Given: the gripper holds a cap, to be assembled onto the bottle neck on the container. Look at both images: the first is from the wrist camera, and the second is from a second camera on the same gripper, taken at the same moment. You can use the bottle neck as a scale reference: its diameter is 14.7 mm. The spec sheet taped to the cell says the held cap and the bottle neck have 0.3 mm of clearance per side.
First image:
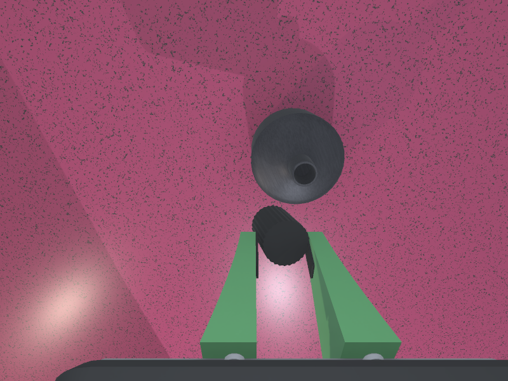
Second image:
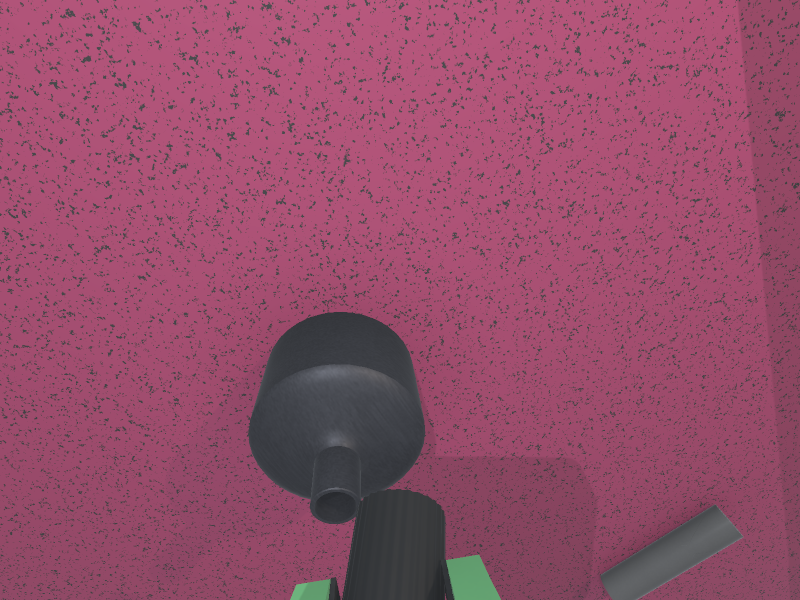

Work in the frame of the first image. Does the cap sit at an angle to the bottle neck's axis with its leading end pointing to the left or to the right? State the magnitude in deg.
left, 13°
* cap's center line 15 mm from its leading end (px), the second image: (395, 585)
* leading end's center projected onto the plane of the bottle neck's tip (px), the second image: (393, 445)
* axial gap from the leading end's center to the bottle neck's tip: 22.4 mm
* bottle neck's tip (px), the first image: (304, 174)
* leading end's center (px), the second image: (400, 514)
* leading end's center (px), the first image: (271, 224)
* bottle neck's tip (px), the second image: (335, 507)
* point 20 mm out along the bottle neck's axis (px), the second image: (333, 573)
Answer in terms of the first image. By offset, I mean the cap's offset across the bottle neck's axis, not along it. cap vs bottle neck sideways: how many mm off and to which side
24.4 mm, left
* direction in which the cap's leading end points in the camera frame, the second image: [0.08, -0.58, 0.81]
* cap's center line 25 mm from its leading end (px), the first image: (285, 242)
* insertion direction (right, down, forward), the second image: [-0.09, -0.43, 0.90]
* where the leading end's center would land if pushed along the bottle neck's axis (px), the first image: (269, 207)
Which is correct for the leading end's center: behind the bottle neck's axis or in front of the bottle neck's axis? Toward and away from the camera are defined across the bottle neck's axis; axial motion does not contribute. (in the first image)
behind
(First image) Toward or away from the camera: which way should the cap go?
Toward the camera
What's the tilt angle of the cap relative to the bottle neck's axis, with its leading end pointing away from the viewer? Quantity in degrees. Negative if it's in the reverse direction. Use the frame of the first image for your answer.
5
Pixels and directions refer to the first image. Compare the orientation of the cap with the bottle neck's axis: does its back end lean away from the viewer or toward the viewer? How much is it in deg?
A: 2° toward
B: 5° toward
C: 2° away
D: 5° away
B
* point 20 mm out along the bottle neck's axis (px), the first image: (311, 186)
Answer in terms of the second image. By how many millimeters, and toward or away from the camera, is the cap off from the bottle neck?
22.2 mm toward the camera.
